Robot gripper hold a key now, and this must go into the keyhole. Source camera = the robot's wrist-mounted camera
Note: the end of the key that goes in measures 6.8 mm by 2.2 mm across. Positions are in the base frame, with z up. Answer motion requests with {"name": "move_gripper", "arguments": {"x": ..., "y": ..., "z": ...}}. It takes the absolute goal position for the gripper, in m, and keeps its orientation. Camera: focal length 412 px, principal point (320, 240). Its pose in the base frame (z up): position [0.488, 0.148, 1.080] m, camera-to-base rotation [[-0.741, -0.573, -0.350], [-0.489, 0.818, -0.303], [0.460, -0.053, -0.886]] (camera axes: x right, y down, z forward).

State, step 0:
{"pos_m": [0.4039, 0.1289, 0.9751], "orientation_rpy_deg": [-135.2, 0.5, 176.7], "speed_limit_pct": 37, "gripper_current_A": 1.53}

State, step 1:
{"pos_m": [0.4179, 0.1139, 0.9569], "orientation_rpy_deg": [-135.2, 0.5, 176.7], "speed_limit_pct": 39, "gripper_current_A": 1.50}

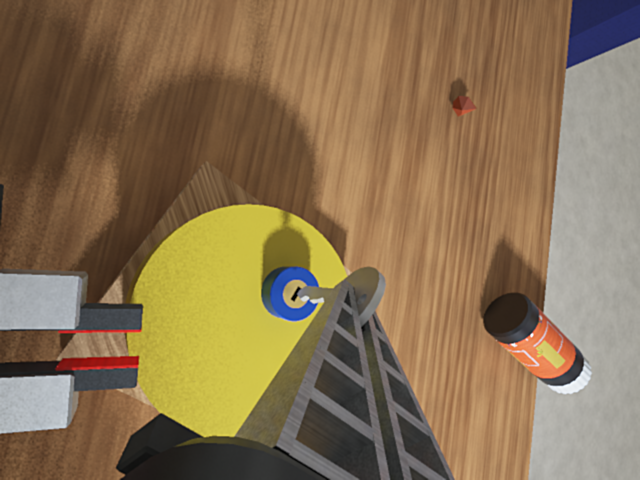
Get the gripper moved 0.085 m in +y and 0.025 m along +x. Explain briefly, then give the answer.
Now at [0.4179, 0.1139, 0.9569]
Move by [0.0250, 0.0850, 0.0000]
x: 0.4179 + 0.0250 = 0.4429
y: 0.1139 + 0.0850 = 0.1989
z: 0.9569 + 0.0000 = 0.9569
So: {"name": "move_gripper", "arguments": {"x": 0.4429, "y": 0.1989, "z": 0.9569}}

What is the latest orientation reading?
[-135.2, 0.5, 176.7]
